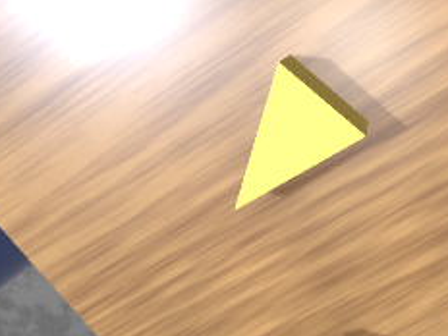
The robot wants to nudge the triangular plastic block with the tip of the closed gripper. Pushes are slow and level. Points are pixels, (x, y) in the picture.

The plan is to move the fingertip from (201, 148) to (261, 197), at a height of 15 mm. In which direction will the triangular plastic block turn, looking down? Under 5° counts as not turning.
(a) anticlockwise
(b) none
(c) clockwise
a
